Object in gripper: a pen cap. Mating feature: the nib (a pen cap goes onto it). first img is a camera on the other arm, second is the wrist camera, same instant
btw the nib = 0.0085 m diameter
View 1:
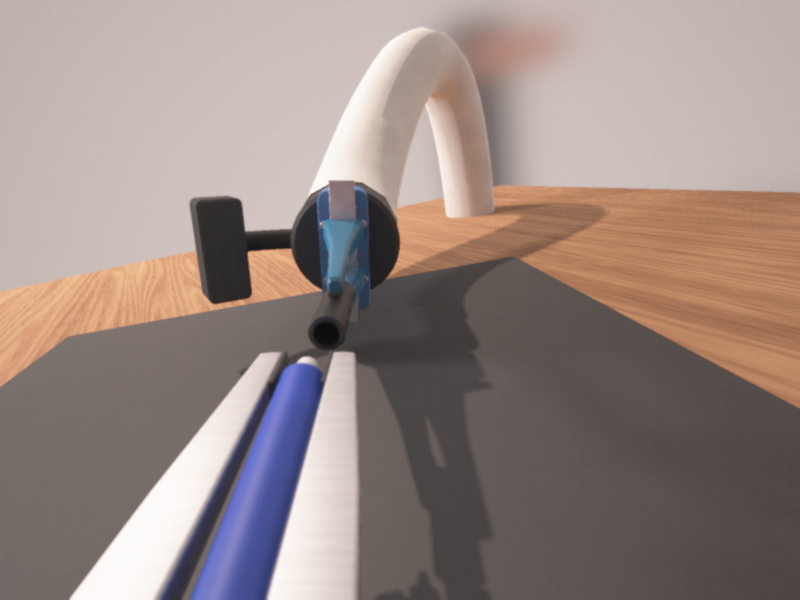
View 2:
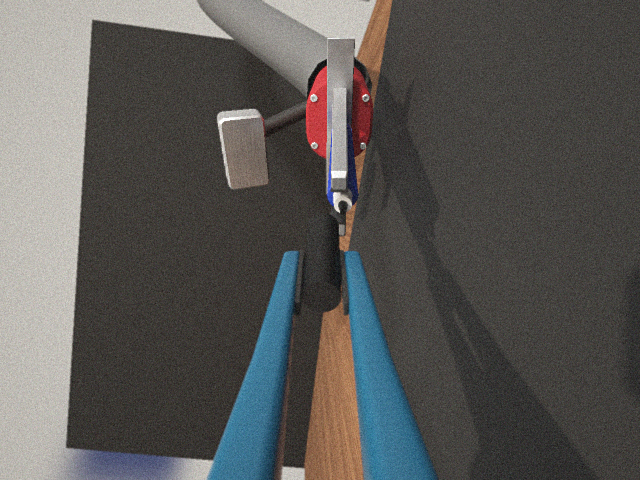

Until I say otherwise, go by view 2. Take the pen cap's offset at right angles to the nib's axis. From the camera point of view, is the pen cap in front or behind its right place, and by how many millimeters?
Behind, 6 mm
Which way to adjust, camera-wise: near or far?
Near.
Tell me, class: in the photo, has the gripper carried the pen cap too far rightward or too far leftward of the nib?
It has carried it too far leftward.
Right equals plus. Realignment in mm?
8 mm
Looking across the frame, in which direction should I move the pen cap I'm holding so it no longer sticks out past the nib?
To the right.
